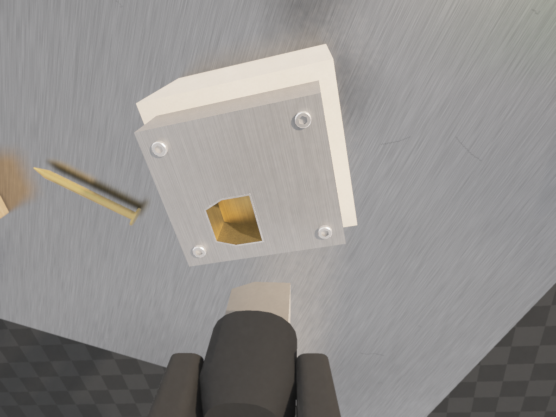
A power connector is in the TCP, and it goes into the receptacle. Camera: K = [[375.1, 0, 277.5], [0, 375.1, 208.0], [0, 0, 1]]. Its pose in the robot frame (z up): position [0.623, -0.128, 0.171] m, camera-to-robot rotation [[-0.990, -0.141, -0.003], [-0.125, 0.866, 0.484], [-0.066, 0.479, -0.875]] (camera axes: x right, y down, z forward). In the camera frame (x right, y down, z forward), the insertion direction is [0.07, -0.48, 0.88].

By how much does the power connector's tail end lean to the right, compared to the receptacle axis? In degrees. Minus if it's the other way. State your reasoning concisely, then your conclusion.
Tip at (261, 306)
20 mm back along its center line: (250, 383)
If it were straight, that would be at (250, 383)
The difference has a component of 0.0 px to the left
At about 5.43 px/mm, that's 0.0 / 5.43 = 0.0 mm
Its tail end leans asin(0.0 / 20) = 0° that way
Final answer: 0

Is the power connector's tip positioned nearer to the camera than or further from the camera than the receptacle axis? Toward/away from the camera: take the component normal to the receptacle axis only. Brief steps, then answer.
Tip at (261, 306), receptacle at (233, 222)
Gap along the axis ≈ 30.5 mm
Pushed straight in, it lands at (272, 235)
Its miss has a component of 3.4 px further from the camera
Scale that way ≈ 2.81 px/mm
Offset = 3.4 / 2.81 = 1.2 mm
Final answer: further

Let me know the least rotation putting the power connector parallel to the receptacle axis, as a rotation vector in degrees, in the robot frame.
[0, 0, 0]

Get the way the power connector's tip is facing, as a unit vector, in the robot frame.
[0.00, 0.00, -1.00]

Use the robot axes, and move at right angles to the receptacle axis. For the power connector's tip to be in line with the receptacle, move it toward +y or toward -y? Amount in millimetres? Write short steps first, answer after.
Move to the right ≈ -12.2 mm, along [-0.99, 0.10, 0.00]
Move further from the camera ≈ -1.2 mm, along [0.10, 0.99, 0.00]
y: -12.2 × 0.1 + -1.2 × 0.99 = -2.4 mm
Final answer: 2.4 mm -y

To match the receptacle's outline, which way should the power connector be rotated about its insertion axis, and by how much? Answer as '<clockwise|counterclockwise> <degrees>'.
counterclockwise 12

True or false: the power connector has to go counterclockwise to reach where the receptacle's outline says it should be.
True.

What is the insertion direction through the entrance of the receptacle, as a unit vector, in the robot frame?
[0.00, 0.00, -1.00]

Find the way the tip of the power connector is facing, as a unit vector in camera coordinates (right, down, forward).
[0.07, -0.48, 0.88]

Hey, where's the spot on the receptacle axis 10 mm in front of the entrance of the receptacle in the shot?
(227, 241)

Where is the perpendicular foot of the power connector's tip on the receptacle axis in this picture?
(210, 291)
